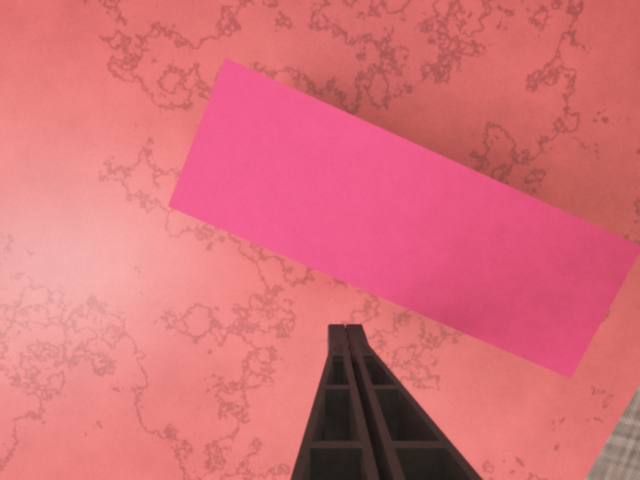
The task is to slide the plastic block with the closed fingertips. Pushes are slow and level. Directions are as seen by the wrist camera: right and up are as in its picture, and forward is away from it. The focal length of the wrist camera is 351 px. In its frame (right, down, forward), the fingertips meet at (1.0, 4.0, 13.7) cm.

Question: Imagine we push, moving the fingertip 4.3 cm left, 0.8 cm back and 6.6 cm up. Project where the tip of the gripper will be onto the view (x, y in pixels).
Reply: (229, 169)

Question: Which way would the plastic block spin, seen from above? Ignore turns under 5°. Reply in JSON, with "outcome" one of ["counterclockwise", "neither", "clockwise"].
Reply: {"outcome": "clockwise"}

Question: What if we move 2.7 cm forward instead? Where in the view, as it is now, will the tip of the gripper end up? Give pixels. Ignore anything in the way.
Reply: (340, 325)

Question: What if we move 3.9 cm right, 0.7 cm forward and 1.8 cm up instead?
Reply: (437, 295)

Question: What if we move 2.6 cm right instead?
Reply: (411, 343)

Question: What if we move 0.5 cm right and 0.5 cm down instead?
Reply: (358, 355)

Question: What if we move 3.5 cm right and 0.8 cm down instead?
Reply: (434, 363)

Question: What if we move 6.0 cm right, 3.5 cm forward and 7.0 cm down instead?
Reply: (461, 464)
